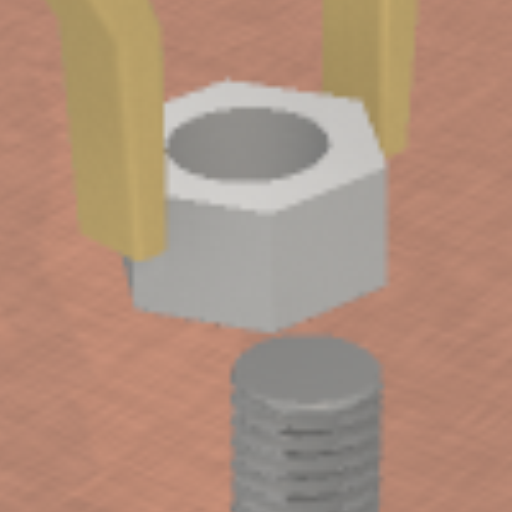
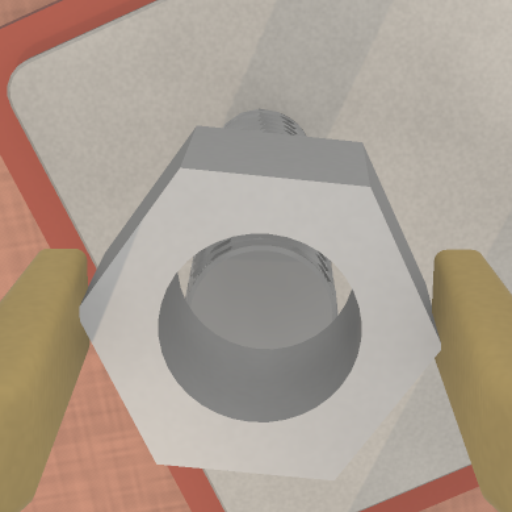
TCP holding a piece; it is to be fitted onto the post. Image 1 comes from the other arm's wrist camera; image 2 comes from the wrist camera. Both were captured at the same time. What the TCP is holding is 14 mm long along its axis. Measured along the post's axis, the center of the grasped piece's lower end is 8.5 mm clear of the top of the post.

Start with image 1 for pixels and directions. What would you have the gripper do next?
Move the piece 0.58 cm to the right and 0.66 cm toward the viewer. Then guide it straight on.
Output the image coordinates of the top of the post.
(306, 368)
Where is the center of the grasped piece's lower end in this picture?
(250, 263)
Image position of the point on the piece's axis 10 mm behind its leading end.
(248, 176)
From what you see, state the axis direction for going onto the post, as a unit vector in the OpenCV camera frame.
[0.00, 0.85, 0.52]
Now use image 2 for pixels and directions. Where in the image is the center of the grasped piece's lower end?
(266, 267)
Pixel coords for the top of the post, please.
(261, 318)
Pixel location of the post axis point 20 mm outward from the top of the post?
(260, 415)
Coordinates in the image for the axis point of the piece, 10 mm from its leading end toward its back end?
(261, 311)
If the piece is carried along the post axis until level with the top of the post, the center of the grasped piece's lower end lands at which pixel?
(266, 236)
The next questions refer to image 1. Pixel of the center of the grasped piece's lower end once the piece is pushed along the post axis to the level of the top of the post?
(250, 337)
